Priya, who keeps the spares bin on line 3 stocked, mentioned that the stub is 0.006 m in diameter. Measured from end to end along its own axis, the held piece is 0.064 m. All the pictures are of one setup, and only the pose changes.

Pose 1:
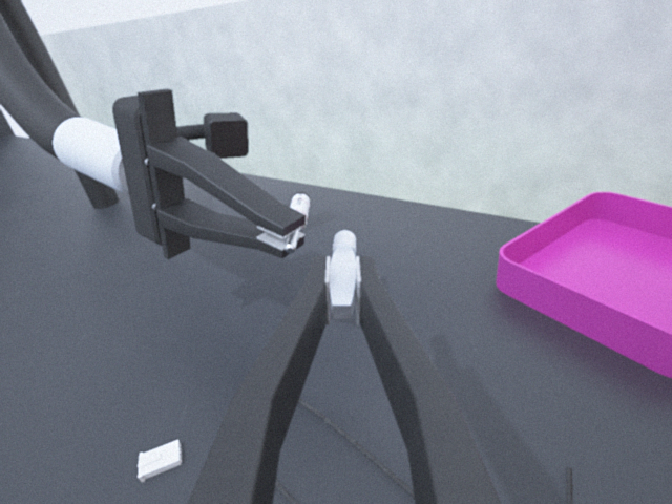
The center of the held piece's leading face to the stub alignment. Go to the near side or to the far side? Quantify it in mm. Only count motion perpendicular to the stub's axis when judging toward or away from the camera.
15.6 mm to the far side
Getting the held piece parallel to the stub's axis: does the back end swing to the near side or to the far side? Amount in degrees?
2° to the far side
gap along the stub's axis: 9.9 mm

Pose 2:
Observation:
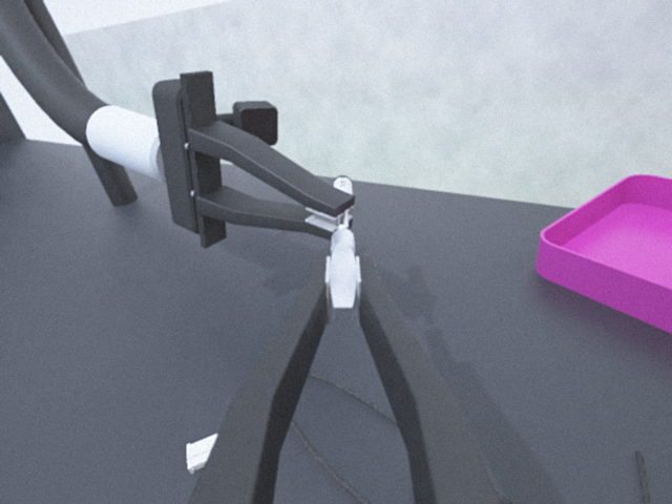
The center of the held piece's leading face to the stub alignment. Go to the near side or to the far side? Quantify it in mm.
0.0 mm
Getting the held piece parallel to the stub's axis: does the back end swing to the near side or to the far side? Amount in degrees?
0°
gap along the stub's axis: 8.9 mm

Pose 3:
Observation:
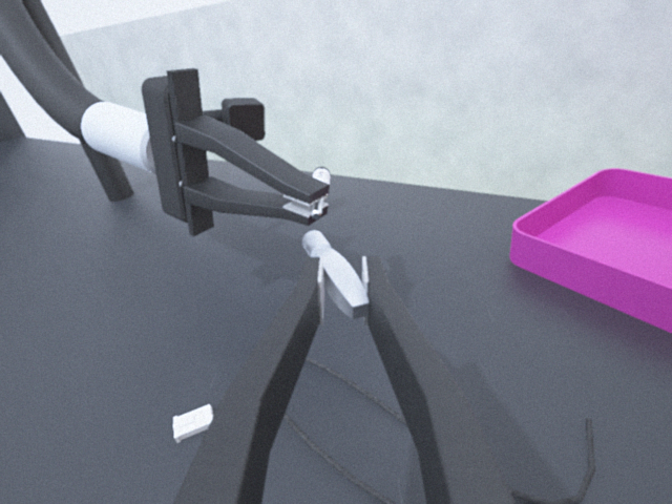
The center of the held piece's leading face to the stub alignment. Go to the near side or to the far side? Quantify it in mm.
0.2 mm to the far side
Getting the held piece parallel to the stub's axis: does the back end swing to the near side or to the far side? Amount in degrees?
3° to the far side
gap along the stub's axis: 31.8 mm

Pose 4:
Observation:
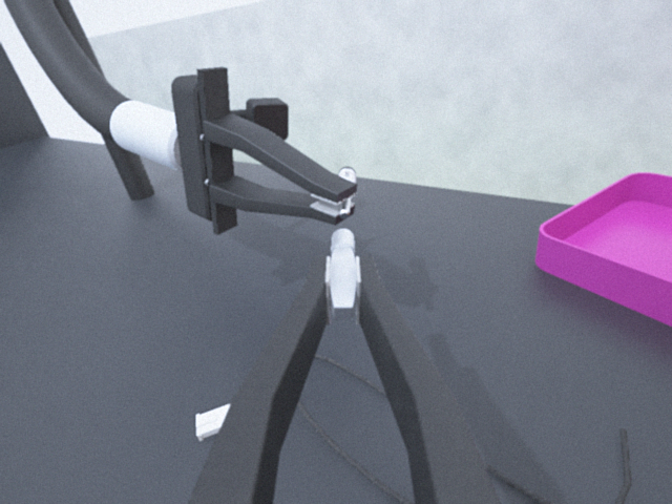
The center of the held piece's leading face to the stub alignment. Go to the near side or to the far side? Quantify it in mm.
1.3 mm to the near side
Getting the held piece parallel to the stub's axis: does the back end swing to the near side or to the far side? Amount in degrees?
0°
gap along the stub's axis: 27.6 mm

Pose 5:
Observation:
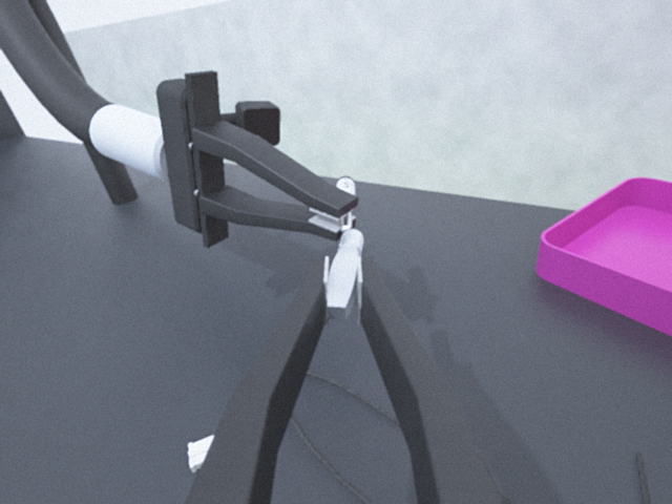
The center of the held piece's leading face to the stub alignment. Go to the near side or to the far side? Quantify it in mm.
0.4 mm to the far side
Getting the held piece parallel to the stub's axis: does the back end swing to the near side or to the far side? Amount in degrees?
1° to the far side
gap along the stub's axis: 9.9 mm

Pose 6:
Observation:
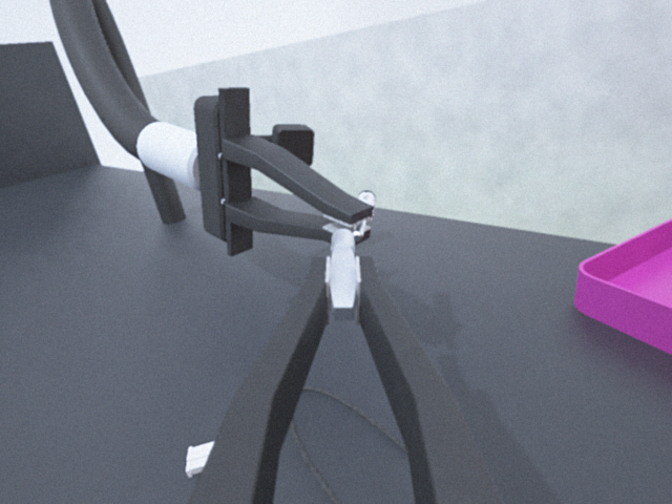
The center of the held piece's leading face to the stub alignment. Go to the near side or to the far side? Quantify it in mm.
0.1 mm to the far side
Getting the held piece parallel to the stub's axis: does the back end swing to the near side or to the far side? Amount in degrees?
4° to the near side
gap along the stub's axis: 7.1 mm

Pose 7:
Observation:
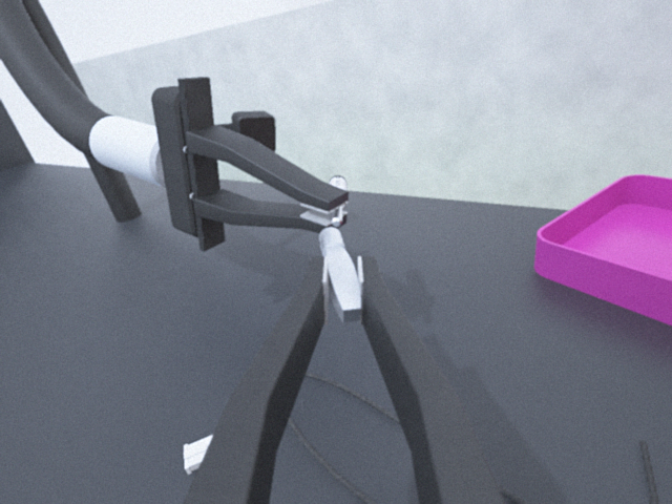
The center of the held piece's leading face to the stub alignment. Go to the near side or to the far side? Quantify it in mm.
1.8 mm to the near side
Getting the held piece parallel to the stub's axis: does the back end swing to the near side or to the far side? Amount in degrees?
4° to the near side
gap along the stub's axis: 14.3 mm
